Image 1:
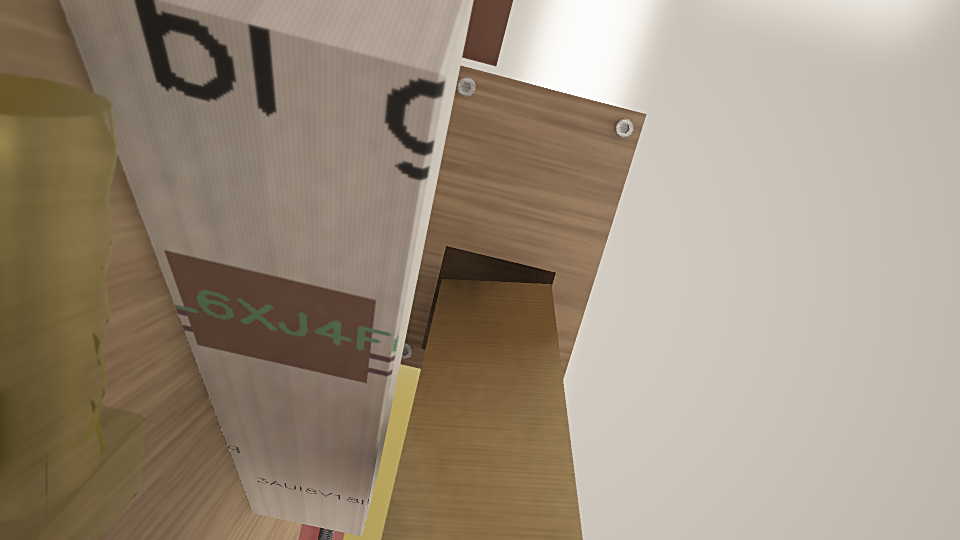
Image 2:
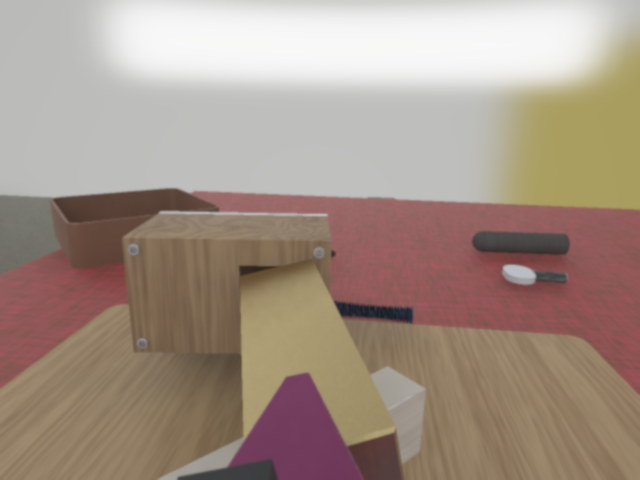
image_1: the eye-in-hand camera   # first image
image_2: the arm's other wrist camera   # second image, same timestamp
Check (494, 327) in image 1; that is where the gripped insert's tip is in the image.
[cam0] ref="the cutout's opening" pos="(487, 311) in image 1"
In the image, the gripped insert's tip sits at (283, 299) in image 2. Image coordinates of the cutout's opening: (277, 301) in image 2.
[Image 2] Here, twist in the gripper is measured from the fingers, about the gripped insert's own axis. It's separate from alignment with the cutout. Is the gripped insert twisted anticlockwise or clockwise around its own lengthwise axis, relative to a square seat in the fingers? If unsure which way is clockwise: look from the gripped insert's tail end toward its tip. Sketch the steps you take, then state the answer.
Across its tip, its midline runs from (250, 307) to (316, 291)
Square in the fingers, that would run from (250, 308) to (316, 290)
So it's rolled about 2° clockwise
So: Clockwise
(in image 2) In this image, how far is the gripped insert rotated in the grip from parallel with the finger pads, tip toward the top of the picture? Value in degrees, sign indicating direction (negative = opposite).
+3
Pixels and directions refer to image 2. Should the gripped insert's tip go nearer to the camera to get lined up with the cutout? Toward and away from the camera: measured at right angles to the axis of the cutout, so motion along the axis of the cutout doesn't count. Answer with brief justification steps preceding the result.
Image 2: tip at (283, 299), cutout at (277, 301)
Image 1: tip at (494, 327), cutout at (487, 311)
Let g be the gap along the axis, d the offset away from image 2's camera, and s the offset to the right in image 2
s ≈ 2.8 mm
In image 2 it looks -1.4 mm out along the axis: 0.42 g + 0.91 d - 0.01 s = -1.4
In image 1 it looks 5.3 mm out along the axis: 0.34 g - 0.39 d + 0.86 s = 5.3
Solving: g = 4.4 mm, d = -3.6 mm
So: No
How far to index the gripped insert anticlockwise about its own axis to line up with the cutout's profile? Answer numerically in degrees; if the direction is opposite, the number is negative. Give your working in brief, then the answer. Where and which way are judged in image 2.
Across its tip, its midline runs from (250, 307) to (316, 291)
Matched to the cutout, that would run from (249, 301) to (317, 297)
So it's rolled about 12° anticlockwise
So: -12
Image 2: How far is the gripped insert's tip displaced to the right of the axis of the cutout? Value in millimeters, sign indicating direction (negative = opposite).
+2.8
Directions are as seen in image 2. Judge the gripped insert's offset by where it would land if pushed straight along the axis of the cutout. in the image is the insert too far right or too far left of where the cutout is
too far right
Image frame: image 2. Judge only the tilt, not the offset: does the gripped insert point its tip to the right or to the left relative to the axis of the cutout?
Left
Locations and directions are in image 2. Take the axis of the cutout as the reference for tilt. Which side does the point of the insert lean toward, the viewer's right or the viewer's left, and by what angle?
The viewer's left, 9°
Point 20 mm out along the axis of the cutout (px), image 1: (488, 334)
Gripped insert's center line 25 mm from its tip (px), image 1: (492, 372)
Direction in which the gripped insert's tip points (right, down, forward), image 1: [0.05, -0.42, 0.91]
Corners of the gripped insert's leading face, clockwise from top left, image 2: (242, 276), (310, 260), (322, 320), (257, 337)
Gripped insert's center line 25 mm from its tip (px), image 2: (289, 324)
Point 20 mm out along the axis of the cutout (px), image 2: (274, 320)
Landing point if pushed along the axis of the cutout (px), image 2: (284, 295)
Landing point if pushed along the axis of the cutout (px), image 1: (494, 322)
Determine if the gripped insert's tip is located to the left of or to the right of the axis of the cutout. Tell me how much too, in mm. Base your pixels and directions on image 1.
Right, 2.0 mm
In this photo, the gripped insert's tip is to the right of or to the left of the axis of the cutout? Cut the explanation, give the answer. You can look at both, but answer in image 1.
Right
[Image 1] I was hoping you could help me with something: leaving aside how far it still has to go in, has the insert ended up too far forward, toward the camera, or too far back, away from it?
back
